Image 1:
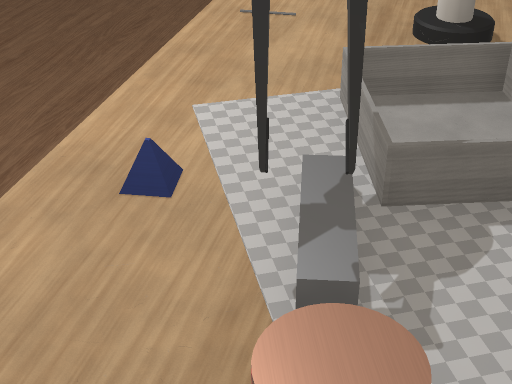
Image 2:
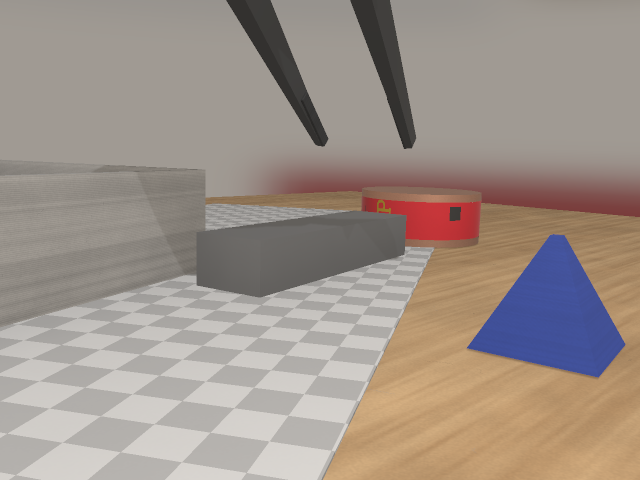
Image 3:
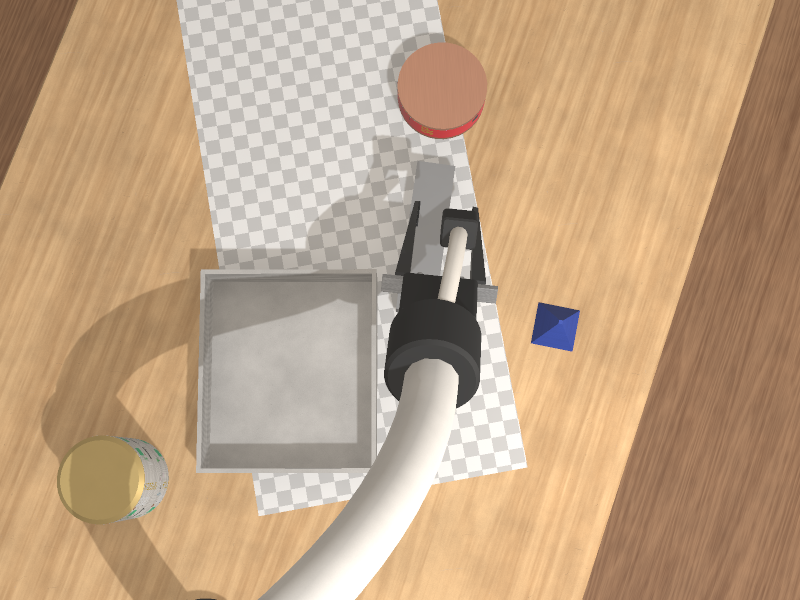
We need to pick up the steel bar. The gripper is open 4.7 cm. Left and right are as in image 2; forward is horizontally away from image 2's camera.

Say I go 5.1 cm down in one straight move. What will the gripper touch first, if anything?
The steel bar
